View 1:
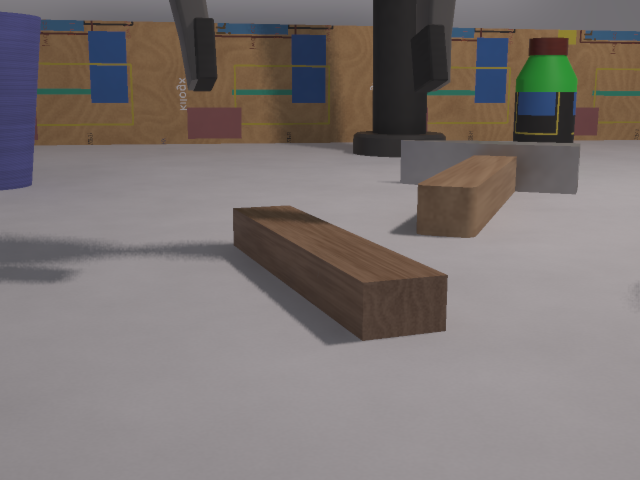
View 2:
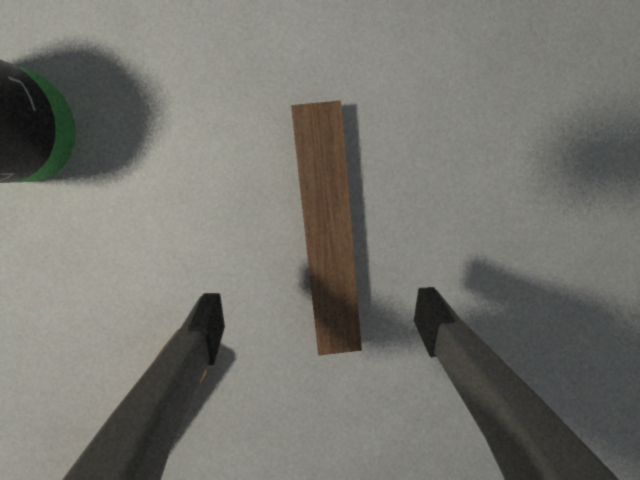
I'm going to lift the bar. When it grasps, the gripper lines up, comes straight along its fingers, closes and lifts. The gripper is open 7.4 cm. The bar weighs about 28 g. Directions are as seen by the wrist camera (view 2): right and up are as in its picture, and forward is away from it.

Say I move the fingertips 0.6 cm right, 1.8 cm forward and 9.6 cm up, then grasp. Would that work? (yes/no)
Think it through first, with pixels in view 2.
Open fingertips: (248, 78) and (418, 78)
Their height above the table: 2.8 cm
Way in: clear.
Between the pads: nothing. They close 4.4 cm to the side of it.
Answer: no

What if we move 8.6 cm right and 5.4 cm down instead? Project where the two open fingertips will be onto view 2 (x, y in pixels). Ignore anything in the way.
(450, 452) and (636, 443)
